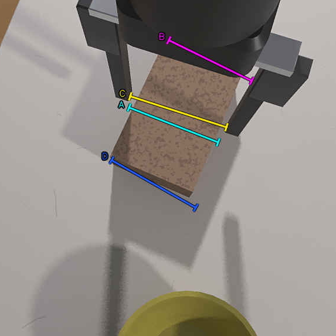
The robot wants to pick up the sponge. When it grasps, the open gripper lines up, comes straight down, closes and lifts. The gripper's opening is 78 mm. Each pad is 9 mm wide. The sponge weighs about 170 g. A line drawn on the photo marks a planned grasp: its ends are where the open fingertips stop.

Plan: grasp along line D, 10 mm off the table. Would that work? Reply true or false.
false
